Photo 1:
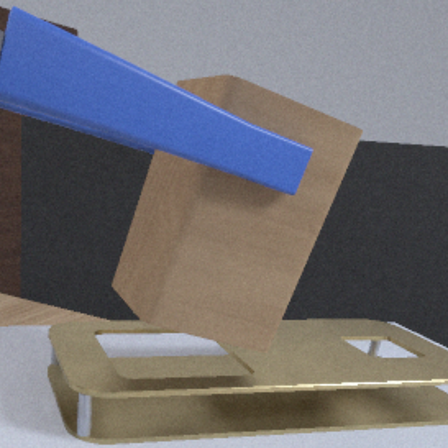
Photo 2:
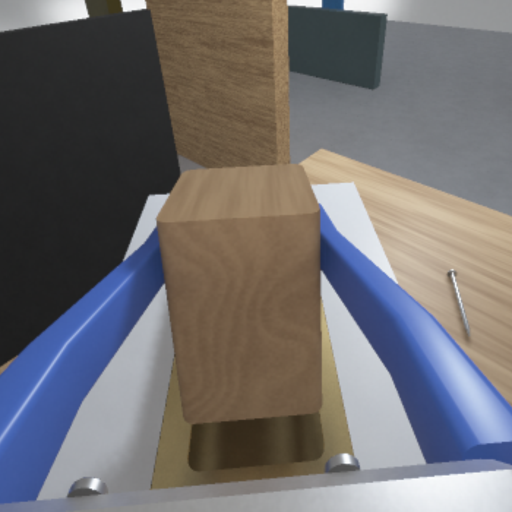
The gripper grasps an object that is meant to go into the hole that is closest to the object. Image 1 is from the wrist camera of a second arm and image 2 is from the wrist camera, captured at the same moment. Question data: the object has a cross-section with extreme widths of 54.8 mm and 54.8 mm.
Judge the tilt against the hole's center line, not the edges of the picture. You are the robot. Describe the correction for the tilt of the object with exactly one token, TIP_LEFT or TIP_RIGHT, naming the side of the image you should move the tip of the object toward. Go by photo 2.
TIP_RIGHT

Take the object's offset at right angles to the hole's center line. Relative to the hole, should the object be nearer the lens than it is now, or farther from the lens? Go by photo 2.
Nearer

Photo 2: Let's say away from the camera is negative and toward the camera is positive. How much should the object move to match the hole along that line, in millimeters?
+5.3 mm

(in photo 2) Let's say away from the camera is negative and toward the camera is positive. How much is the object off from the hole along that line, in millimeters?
-5.3 mm

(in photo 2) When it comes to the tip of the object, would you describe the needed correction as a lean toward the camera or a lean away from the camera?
Away
